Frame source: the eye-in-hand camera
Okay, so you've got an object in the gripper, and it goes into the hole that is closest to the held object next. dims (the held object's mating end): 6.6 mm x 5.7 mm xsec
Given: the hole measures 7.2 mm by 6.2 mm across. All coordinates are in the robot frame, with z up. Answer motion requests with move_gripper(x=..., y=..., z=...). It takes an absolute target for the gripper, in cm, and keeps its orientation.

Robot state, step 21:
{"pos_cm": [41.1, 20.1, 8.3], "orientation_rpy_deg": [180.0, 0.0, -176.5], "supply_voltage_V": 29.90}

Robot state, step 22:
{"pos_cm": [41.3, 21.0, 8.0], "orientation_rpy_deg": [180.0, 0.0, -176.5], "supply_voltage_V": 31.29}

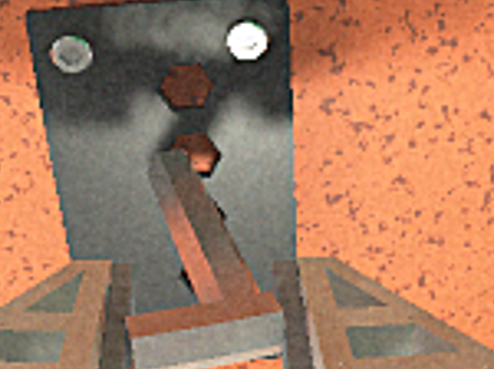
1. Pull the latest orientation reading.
[180.0, 0.0, -176.5]
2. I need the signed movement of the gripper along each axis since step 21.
[0.2, 0.9, -0.3]
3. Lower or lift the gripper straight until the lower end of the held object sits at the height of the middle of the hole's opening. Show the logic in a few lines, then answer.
Now at [41.3, 21.0, 8.0]
Move by [0.0, 0.0, -0.1]
x: 41.3 + 0.0 = 41.3
y: 21.0 + 0.0 = 21.0
z: 8.0 - 0.1 = 7.9
Answer: move_gripper(x=41.3, y=21.0, z=7.9)
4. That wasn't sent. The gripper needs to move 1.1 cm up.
move_gripper(x=41.3, y=21.0, z=9.1)
